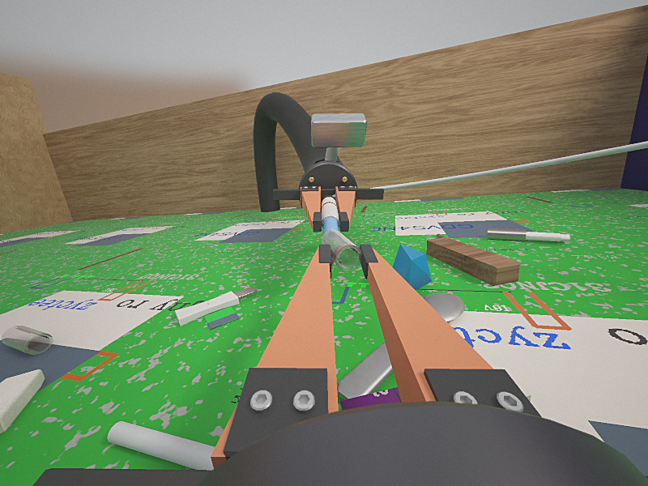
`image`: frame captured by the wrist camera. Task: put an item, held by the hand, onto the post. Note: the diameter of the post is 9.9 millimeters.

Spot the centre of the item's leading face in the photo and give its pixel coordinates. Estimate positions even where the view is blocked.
(332, 240)
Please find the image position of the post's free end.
(331, 235)
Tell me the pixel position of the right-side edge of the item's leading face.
(342, 238)
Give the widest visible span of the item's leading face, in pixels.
22 px
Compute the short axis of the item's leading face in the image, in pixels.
21 px
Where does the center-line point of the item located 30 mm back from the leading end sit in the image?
(346, 255)
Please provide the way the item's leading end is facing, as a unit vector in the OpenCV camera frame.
[-0.19, -0.26, 0.95]
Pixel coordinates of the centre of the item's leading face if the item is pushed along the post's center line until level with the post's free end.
(331, 235)
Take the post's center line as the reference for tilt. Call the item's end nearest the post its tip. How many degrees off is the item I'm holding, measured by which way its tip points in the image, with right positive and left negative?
-13°
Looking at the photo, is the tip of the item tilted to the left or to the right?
To the left.
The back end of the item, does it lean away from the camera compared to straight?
No
